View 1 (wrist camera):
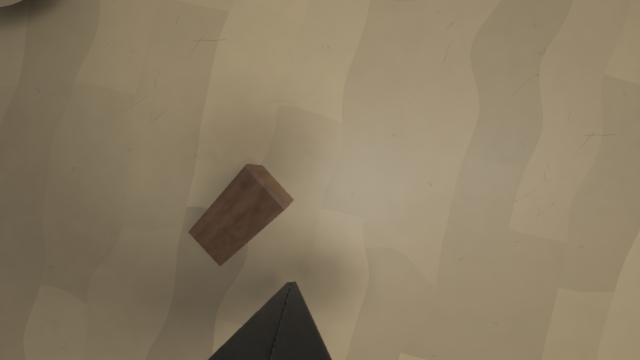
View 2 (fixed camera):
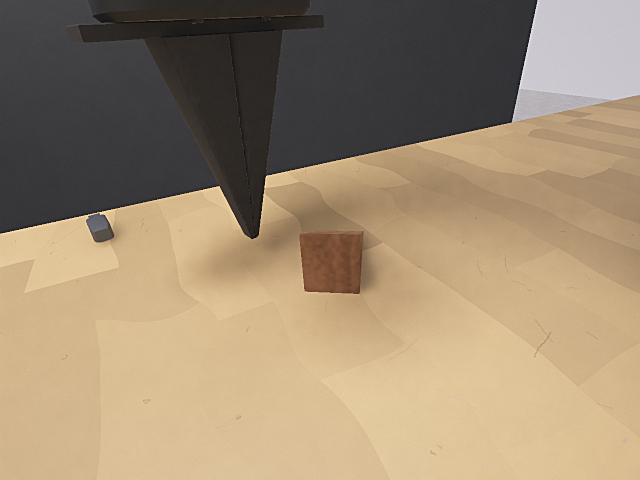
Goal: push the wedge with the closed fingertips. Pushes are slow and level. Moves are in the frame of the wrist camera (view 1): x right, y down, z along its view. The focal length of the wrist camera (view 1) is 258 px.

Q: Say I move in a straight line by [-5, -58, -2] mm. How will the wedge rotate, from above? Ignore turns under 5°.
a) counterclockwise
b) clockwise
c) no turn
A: a

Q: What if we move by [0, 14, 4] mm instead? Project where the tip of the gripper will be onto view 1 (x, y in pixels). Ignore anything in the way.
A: [292, 308]
